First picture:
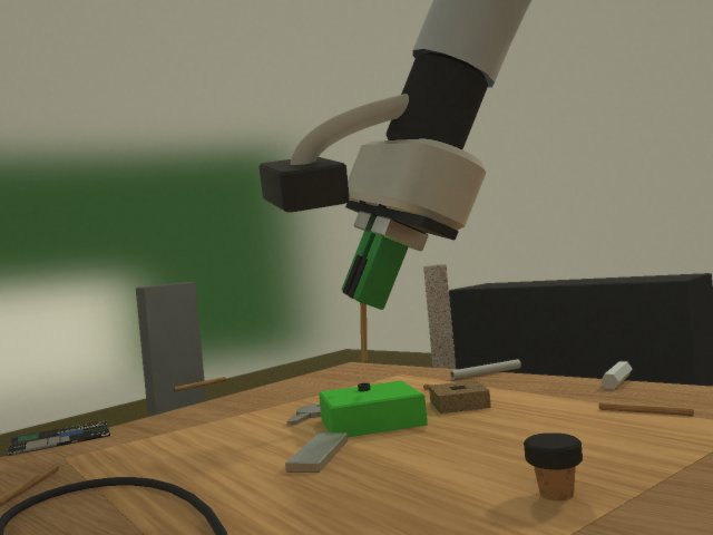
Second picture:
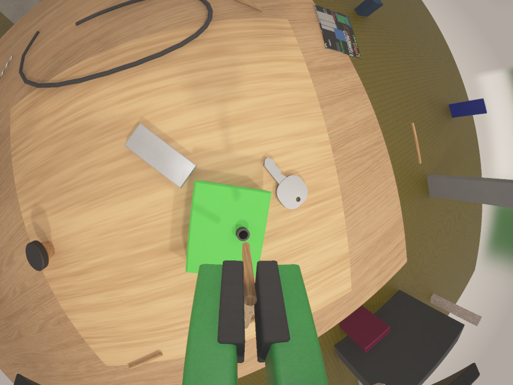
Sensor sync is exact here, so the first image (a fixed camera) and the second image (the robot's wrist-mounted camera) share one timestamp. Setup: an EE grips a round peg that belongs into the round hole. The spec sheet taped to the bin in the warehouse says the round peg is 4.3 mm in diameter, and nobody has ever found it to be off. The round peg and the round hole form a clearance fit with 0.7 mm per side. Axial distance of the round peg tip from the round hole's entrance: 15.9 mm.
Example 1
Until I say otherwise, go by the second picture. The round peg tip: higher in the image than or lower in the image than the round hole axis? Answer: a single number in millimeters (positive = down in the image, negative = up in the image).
1
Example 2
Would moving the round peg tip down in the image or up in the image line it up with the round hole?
Up
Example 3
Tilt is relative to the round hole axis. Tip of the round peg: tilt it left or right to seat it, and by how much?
Left by 11°
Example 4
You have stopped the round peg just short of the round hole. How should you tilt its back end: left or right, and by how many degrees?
Right, 11°
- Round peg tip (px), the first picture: (364, 360)
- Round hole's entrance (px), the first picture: (363, 384)
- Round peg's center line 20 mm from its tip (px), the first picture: (363, 332)
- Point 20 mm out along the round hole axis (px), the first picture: (361, 354)
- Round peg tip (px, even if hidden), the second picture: (245, 245)
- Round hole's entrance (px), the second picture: (243, 234)
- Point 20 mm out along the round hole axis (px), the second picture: (251, 245)
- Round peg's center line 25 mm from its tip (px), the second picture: (247, 264)
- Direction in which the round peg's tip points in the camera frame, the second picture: [-0.07, -0.10, 0.99]
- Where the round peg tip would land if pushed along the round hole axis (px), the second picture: (240, 236)
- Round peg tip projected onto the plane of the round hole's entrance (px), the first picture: (366, 384)
